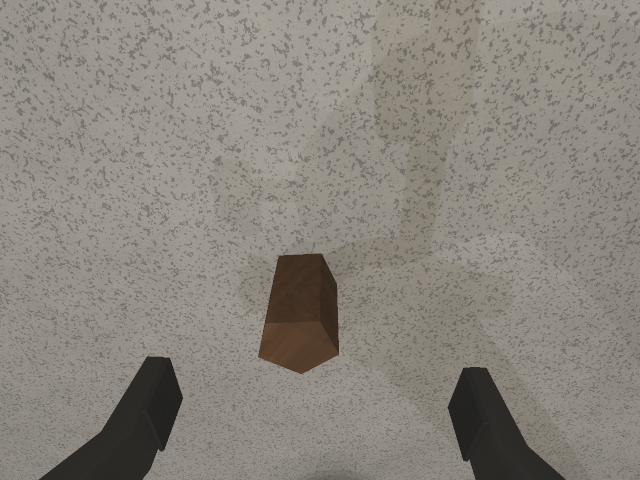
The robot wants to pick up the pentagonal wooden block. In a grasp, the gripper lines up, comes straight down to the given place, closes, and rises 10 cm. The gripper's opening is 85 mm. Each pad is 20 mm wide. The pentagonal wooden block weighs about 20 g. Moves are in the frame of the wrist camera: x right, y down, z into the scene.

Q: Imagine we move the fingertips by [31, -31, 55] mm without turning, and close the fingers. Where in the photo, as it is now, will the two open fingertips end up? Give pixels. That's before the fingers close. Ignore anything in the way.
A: [292, 264] and [477, 270]

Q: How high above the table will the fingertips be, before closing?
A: 11 mm

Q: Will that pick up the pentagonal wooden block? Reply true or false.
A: false

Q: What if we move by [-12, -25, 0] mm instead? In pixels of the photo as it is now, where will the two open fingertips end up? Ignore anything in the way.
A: [138, 296] and [416, 305]

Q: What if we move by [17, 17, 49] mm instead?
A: [258, 374] and [450, 380]

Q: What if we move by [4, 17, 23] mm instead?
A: [213, 399] and [442, 407]
